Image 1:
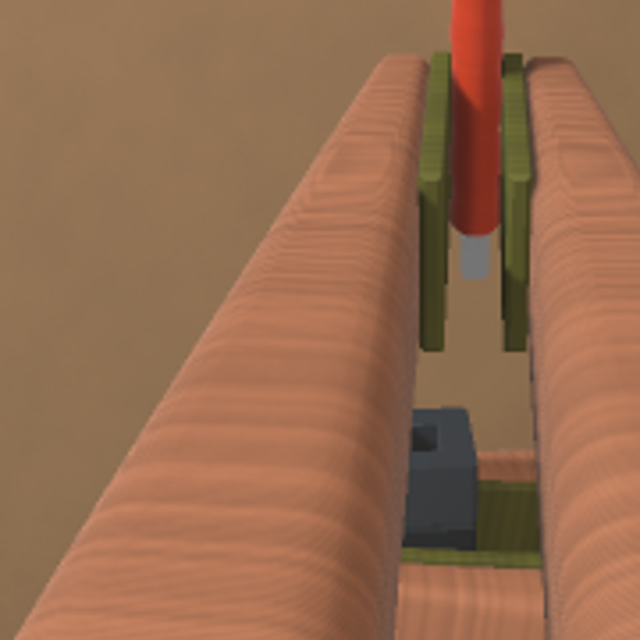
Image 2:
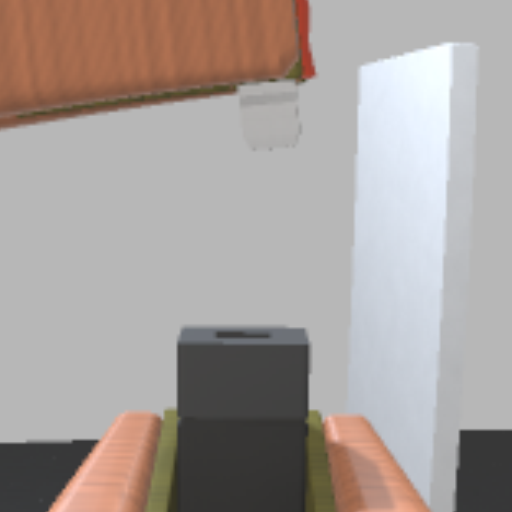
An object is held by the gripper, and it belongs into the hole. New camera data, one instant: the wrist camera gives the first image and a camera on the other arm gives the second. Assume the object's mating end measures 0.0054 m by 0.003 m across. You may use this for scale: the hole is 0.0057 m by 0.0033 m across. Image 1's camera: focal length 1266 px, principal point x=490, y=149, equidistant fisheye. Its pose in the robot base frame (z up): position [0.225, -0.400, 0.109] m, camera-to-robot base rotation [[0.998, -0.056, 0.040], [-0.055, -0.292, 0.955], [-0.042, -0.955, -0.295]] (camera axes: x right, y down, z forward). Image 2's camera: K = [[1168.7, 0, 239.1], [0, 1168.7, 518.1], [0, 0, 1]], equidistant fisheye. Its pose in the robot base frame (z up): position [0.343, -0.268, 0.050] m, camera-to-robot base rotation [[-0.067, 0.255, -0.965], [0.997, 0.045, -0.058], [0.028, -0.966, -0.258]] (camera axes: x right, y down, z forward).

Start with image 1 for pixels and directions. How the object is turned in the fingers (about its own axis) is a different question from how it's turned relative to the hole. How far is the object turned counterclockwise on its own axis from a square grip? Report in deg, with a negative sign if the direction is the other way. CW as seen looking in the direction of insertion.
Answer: 2
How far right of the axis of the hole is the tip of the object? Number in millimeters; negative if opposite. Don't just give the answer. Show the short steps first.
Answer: Tip at x=474, y=269, hole at x=424, y=437
Gap along the axis ≈ 19.5 mm
Pushed straight in, it lands at x=471, y=423
Its miss has a component of 46.9 px right
Scale that way ≈ 8.75 px/mm
Offset = 46.9 / 8.75 = 5.4 mm
So: 5.4
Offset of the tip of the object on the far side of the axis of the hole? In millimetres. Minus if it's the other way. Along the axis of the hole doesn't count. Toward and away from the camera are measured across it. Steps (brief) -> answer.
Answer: Image 1: tip at x=474, y=269, hole at x=424, y=437
Image 2: tip at x=273, y=148, hole at x=243, y=335
Let g be the gap along the axis, d the offset away from image 1's camera, and s the offset to the right in image 1
s ≈ 5.4 mm
In image 1 it looks 18.3 mm out along the axis: 0.86 g + 0.51 d - 0.01 s = 18.3
In image 2 it looks 2.7 mm across the axis (right is positive): 1.0 d - 0.09 s = 2.7
Solving: g = 19.5 mm, d = 3.2 mm
So: 3.2
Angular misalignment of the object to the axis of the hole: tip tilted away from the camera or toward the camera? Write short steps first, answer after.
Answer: If it were straight, the object would be seen about 67° from end-on
It's seen about 60° from end-on
Its back end leans 67 - 60 = 7° toward the camera, so its tip points away from the camera
So: away
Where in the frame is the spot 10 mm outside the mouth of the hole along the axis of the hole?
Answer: x=424, y=359
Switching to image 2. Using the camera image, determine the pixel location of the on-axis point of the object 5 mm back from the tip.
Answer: x=268, y=97
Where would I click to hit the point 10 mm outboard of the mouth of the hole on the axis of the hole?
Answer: x=244, y=239
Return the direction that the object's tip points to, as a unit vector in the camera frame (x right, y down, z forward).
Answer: [0.10, 0.95, 0.30]
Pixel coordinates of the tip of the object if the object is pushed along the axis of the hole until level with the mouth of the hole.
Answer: x=270, y=344
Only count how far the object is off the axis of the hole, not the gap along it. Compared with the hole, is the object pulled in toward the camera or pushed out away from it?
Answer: Pulled in
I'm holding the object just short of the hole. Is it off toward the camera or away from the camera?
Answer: It's off toward the camera.
